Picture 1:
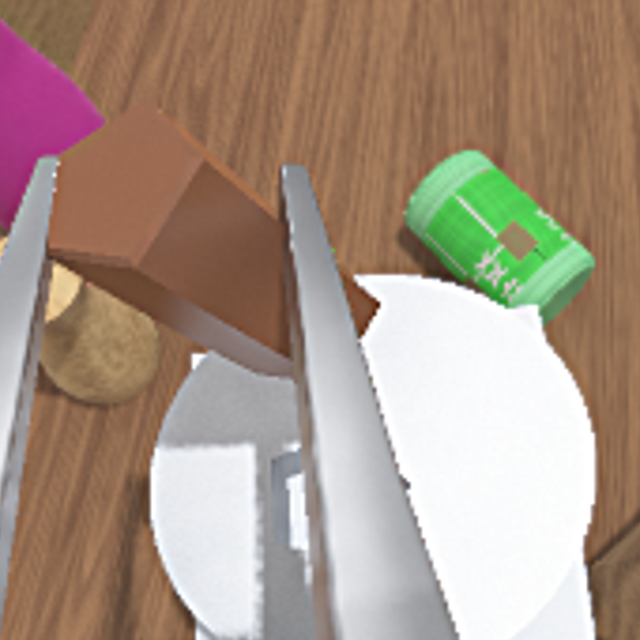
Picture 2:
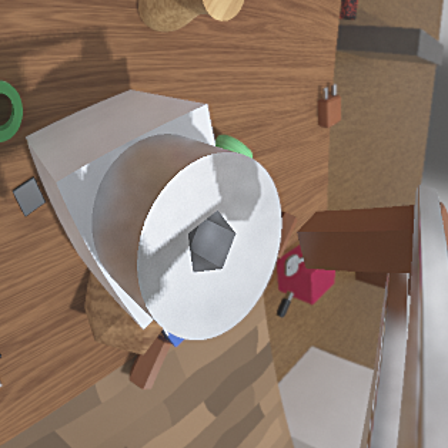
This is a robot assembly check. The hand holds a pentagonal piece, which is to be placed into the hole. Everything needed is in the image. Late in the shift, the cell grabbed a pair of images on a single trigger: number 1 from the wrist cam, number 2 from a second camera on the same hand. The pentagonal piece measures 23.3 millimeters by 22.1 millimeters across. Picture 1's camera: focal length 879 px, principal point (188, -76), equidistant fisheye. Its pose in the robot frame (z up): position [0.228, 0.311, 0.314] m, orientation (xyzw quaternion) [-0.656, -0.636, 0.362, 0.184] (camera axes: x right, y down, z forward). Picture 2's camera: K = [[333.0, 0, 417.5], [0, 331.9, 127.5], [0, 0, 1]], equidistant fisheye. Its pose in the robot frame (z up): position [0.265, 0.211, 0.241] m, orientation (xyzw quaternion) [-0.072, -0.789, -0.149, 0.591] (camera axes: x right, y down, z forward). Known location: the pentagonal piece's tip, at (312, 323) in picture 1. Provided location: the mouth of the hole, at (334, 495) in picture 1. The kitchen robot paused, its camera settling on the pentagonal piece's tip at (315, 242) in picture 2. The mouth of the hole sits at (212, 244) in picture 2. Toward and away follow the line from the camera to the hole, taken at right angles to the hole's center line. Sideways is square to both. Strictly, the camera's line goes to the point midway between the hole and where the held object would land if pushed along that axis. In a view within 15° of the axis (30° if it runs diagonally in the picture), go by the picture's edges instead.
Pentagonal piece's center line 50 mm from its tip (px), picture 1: (126, 193)
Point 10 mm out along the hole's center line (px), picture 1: (329, 487)
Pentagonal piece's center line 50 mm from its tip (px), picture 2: (437, 239)
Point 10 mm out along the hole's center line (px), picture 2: (228, 253)
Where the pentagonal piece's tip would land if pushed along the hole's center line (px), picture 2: (248, 216)
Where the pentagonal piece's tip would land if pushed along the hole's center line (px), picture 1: (335, 381)
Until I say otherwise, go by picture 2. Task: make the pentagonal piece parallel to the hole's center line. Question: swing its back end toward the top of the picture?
No
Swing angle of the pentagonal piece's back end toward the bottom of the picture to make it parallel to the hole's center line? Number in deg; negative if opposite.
12.7
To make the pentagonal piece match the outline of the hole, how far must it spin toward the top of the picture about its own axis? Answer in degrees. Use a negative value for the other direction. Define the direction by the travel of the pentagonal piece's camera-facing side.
-1.7
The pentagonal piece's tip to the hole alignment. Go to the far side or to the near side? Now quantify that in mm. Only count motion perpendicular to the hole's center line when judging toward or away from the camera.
Near side, 15 mm
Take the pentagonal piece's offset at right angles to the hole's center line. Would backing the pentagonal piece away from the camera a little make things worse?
Yes
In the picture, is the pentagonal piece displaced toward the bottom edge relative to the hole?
No
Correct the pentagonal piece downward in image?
Yes
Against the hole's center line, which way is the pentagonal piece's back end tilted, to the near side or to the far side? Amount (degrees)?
Near side, 14.3°
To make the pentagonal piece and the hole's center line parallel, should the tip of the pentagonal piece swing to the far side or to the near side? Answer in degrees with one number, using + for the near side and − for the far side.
14.3
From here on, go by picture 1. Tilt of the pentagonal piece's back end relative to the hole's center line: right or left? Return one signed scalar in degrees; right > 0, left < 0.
-18.9
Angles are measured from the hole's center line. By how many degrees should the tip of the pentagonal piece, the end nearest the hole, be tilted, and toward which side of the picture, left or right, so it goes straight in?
18.9° to the left
